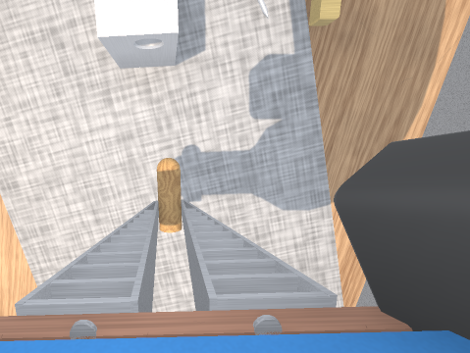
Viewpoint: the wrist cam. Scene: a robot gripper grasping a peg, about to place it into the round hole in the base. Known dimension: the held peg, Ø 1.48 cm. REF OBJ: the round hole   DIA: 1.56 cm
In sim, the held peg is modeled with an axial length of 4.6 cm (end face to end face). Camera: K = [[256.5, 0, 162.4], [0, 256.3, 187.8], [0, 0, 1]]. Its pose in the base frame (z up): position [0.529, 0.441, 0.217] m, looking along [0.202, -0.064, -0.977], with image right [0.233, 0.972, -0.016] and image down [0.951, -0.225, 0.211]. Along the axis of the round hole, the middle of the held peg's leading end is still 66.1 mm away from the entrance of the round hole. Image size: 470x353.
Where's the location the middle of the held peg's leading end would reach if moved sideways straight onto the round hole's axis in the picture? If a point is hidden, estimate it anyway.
(154, 157)
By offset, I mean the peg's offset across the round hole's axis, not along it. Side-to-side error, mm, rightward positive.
8.4 mm
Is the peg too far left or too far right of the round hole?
right
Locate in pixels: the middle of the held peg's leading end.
(168, 157)
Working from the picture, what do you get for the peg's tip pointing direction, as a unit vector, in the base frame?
[-0.98, 0.19, 0.00]
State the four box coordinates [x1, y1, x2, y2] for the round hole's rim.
[135, 39, 161, 48]
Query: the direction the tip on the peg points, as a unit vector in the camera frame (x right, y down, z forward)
[-0.04, -0.98, -0.21]
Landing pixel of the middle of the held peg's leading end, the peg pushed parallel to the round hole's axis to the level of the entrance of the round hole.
(163, 40)
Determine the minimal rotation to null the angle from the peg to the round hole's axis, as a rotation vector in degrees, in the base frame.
[0, 0, 0]
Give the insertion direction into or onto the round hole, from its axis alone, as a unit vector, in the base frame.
[-0.98, 0.19, 0.00]
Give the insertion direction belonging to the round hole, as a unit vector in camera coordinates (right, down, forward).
[-0.04, -0.98, -0.21]
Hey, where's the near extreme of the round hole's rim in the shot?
(148, 39)
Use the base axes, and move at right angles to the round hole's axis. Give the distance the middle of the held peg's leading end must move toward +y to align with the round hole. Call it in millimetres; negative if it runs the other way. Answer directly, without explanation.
-8.4
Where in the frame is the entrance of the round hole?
(148, 44)
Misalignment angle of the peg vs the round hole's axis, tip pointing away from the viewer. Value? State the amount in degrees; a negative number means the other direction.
0.2
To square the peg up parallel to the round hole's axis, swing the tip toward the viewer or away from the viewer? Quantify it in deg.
0.2 degrees toward
